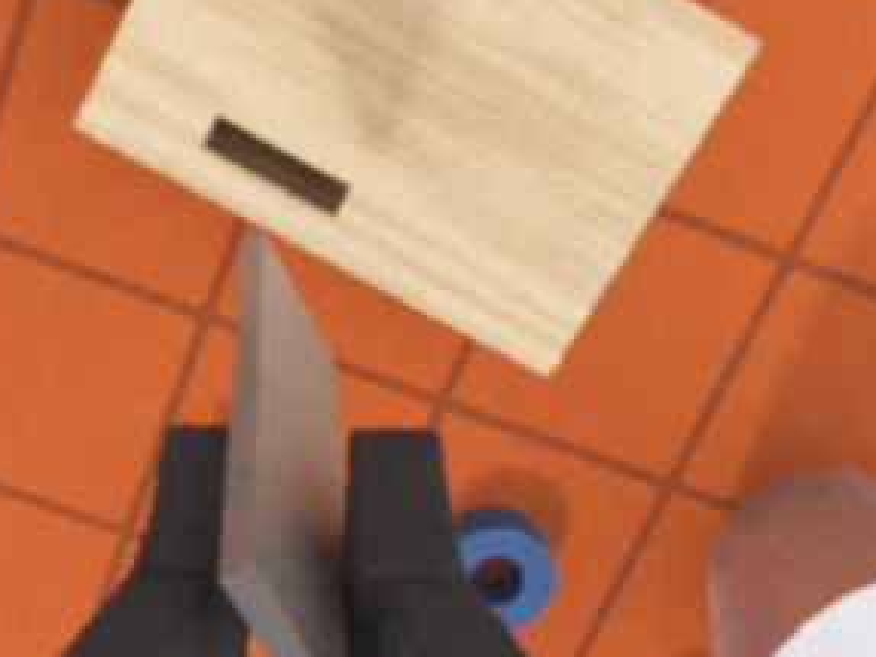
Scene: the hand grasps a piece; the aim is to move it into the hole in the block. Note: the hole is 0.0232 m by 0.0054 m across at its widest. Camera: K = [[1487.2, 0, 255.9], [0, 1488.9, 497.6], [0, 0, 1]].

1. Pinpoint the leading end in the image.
(288, 300)

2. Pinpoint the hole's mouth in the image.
(276, 167)

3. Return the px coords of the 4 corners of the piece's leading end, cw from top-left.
(242, 240), (263, 229), (332, 357), (312, 367)

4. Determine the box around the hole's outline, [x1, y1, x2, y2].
[201, 114, 351, 217]

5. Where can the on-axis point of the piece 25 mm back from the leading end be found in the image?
(289, 368)

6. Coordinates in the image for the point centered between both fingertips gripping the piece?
(301, 484)

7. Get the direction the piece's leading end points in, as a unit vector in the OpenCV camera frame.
[0.01, -0.46, 0.89]

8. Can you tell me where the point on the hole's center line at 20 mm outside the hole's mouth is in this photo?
(273, 195)

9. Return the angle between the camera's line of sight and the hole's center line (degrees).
11

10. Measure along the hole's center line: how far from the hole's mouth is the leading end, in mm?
Can't tell exactly when looking along the axis: roughly 23 to 47 mm. A look from the side would settle it.

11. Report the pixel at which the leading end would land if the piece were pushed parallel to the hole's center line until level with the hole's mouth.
(291, 247)

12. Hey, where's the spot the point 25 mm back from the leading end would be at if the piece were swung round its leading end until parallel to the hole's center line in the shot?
(285, 357)

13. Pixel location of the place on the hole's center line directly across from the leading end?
(271, 210)

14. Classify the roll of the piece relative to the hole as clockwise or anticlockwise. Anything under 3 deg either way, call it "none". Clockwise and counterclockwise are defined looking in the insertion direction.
clockwise

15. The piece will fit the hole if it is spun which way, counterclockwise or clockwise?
counterclockwise

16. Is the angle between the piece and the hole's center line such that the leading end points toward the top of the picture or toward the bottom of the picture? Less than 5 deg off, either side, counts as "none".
none

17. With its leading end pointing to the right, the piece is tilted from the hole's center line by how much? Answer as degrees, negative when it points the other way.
-1

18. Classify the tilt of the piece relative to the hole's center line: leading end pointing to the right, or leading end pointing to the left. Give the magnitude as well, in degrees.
1 deg left

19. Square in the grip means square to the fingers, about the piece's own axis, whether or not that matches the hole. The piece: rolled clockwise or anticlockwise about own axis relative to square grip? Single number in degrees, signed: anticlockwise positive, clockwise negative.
28

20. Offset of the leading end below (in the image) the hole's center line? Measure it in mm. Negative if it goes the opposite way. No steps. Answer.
12.5

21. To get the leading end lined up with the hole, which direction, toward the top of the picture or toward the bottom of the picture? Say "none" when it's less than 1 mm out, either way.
up
